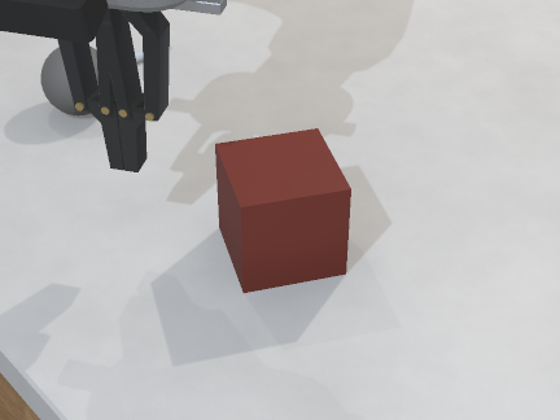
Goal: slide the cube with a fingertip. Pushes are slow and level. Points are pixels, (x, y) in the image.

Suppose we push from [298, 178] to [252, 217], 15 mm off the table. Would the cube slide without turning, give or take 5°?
No.
